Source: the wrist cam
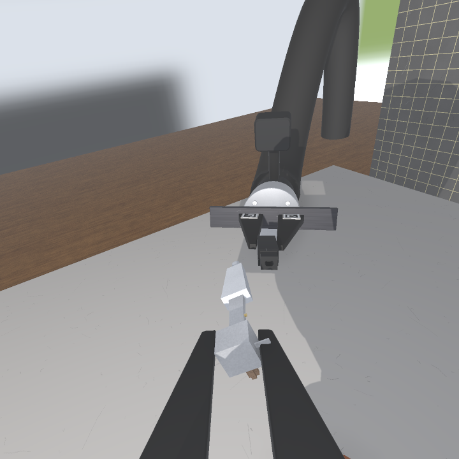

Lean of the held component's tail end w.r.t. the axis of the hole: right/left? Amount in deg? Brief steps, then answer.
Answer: Tip at [235, 263]
50 mm back along its center line: [237, 315]
If it were straight, that would be at [230, 310]
The difference has a component of 7.1 px right
At about 2.17 px/mm, that's 7.1 / 2.17 = 3.3 mm
Its tail end leans asin(3.3 / 50) = 4° that way, so its tip points left
So: 4 degrees right

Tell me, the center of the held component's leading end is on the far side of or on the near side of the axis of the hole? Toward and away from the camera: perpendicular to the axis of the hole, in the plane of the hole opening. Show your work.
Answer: Tip at [235, 263], hole at [269, 263]
Gap along the axis ≈ 4.7 mm
Pushed straight in, it lands at [236, 260]
Its miss has a component of 3.1 px to the near side
Scale that way ≈ 1.4 px/mm
Offset = 3.1 / 1.4 = 2.2 mm
So: Near side

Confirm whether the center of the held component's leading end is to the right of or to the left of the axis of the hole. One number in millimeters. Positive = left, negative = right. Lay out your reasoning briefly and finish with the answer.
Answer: Tip at [235, 263], hole at [269, 263]
Gap along the axis ≈ 4.7 mm
Pushed straight in, it lands at [236, 260]
Its miss has a component of 33.0 px left
Scale that way ≈ 1.54 px/mm
Offset = 33.0 / 1.54 = 21.4 mm
So: 21.4

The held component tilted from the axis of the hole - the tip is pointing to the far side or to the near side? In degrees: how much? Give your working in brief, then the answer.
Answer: If it were straight, the held component would be seen about 25° from end-on
It's seen about 29° from end-on
Its tail end leans 29 - 25 = 4° to the far side, so its tip points to the near side
So: 4 degrees to the near side
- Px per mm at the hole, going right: 1.5
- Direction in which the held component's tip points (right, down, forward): [0.01, -0.36, 0.93]
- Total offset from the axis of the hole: 21.6 mm
